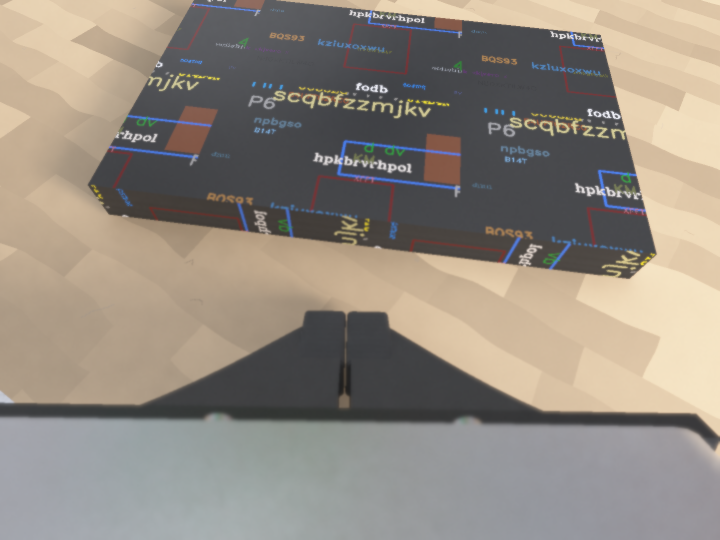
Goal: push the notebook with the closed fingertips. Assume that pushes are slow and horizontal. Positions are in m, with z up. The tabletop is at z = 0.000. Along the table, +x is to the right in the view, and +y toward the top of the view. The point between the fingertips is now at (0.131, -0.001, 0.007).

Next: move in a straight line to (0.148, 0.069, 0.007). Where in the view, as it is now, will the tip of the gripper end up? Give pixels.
(402, 128)

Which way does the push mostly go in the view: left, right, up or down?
up

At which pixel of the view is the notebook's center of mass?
(382, 114)

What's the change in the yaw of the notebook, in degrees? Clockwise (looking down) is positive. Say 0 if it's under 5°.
-9
